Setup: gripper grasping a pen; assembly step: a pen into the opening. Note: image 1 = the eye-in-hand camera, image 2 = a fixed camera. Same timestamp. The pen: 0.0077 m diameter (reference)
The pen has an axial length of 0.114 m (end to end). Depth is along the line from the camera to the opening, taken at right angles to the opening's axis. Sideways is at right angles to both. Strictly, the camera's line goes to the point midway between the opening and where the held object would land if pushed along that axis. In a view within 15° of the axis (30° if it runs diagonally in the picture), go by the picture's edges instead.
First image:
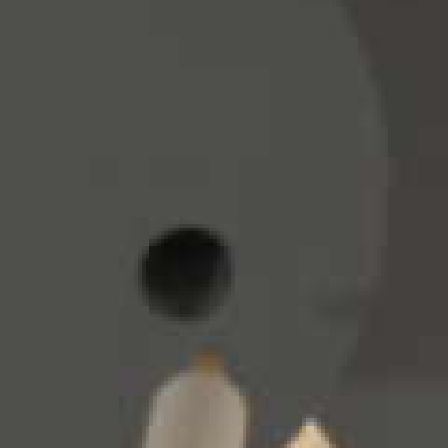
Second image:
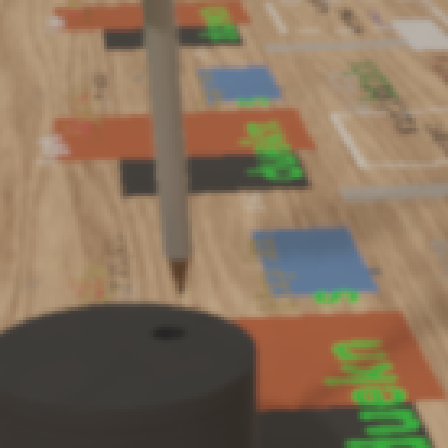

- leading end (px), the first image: x=209, y=352
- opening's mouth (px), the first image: x=187, y=275
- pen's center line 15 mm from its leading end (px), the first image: x=197, y=426
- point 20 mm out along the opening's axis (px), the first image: x=213, y=348
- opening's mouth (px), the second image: x=168, y=332
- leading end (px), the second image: x=181, y=295
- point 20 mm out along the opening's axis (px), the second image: x=165, y=259
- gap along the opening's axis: 1.05 cm
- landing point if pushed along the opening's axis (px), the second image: x=182, y=333
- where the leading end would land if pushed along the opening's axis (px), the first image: x=195, y=314
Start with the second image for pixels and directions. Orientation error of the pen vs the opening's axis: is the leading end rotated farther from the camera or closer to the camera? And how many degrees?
farther, 11°
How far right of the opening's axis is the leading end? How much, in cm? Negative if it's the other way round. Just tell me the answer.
0.37
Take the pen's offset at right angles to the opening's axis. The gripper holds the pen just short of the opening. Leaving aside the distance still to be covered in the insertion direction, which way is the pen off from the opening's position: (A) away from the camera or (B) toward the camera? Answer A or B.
B
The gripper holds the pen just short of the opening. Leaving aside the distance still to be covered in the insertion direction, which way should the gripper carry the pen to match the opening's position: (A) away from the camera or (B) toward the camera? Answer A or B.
A
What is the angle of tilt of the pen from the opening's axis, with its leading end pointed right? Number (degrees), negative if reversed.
3
